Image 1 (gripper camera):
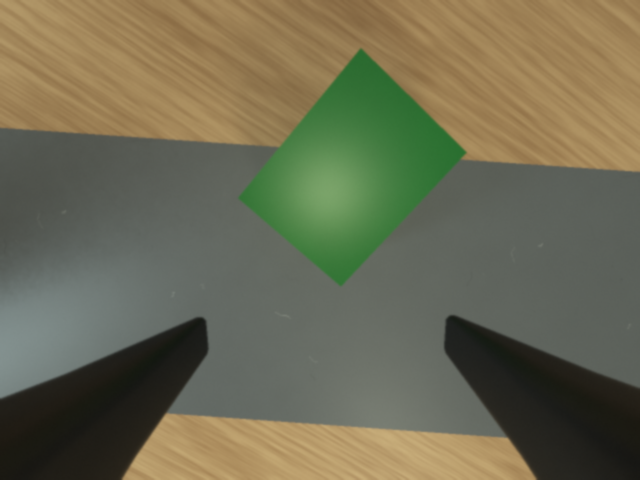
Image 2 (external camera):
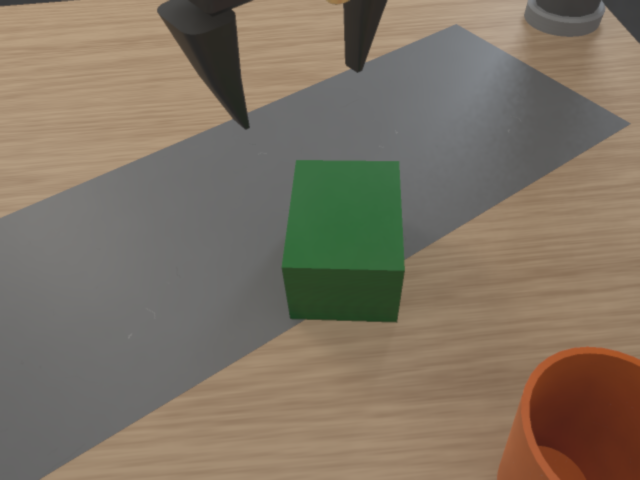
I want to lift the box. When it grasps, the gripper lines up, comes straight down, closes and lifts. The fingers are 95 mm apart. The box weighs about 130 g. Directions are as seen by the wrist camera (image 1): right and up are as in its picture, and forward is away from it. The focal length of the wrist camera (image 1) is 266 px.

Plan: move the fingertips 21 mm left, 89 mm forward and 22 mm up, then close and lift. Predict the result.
It slips out as the fingers close.

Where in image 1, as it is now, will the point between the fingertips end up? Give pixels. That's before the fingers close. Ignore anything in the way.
(294, 261)
